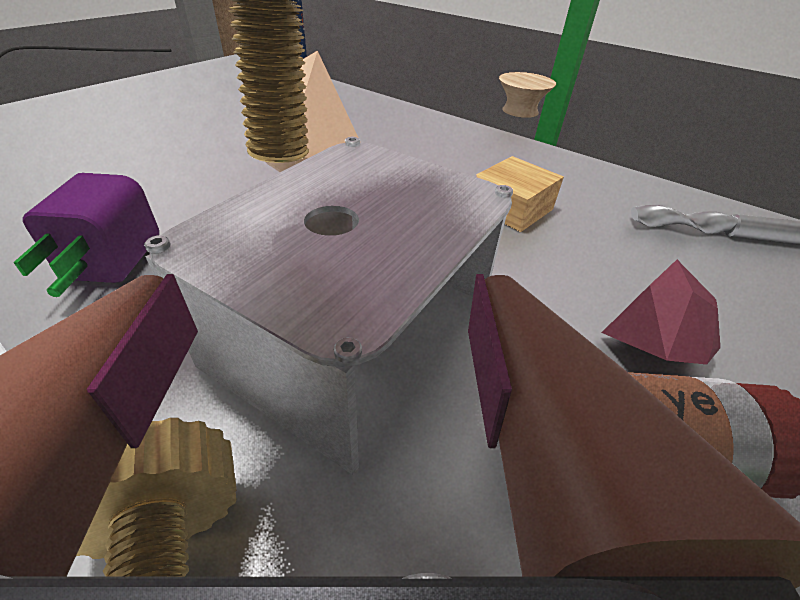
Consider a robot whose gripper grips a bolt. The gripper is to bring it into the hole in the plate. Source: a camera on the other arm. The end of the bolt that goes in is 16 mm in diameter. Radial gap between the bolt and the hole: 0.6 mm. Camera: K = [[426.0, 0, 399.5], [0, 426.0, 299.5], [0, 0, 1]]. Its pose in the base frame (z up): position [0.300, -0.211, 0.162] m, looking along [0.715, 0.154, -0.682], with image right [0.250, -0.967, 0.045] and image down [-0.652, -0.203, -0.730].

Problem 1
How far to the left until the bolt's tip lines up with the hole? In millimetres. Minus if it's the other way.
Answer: -12.7
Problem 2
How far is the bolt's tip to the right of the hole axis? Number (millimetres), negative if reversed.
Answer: -12.7
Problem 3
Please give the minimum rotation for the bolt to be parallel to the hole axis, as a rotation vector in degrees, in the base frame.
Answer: [-1, -6, 0]
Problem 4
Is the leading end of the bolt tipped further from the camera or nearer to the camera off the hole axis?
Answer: Nearer
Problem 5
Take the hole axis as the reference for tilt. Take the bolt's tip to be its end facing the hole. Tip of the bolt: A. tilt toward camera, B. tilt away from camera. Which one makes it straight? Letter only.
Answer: B
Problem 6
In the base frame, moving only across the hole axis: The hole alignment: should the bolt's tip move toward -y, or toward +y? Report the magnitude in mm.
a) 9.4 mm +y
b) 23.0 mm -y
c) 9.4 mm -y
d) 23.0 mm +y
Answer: c
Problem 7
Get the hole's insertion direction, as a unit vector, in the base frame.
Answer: [0.00, 0.00, -1.00]
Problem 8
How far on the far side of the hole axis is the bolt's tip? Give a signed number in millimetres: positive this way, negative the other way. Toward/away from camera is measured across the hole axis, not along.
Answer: -4.3
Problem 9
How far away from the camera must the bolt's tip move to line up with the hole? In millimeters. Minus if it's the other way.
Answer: +4.3
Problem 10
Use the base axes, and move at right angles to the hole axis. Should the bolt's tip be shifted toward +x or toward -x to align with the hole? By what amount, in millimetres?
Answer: 9.6 mm +x
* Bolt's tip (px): (278, 152)
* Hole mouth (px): (331, 219)
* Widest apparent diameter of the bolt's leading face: 57 px
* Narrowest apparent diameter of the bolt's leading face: 19 px
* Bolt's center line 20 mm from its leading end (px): (271, 66)
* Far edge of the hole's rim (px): (329, 205)
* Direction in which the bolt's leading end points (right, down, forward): [-0.09, 0.79, 0.61]
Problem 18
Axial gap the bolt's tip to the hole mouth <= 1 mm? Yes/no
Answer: No
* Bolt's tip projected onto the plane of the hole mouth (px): (290, 231)
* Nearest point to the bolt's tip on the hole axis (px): (325, 143)
